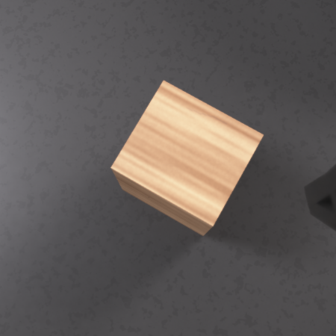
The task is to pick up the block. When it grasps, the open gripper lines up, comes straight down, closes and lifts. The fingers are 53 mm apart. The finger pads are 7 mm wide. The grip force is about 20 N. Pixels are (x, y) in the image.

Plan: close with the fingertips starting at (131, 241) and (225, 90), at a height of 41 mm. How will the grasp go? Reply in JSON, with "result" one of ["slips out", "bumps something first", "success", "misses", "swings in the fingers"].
{"result": "success"}
